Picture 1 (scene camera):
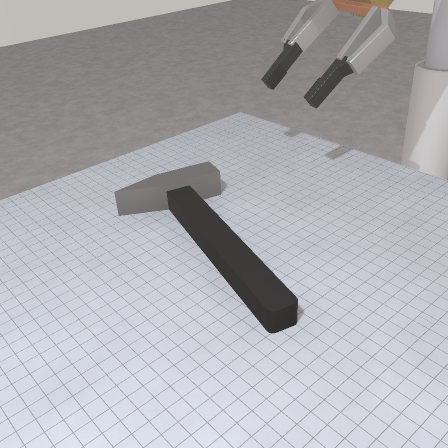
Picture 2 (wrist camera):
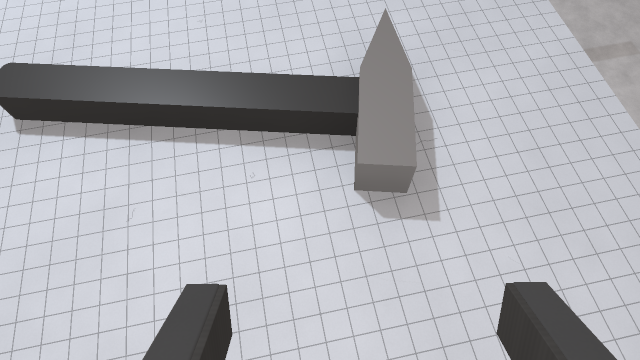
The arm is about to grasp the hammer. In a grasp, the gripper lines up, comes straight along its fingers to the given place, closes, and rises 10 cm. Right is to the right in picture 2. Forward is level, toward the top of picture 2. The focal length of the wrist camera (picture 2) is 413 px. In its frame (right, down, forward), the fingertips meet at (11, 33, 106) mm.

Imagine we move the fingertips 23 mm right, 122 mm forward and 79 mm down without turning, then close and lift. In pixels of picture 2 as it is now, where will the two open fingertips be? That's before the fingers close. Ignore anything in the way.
(321, 114) and (444, 113)

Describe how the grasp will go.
It's held firmly, and lifts cleanly.
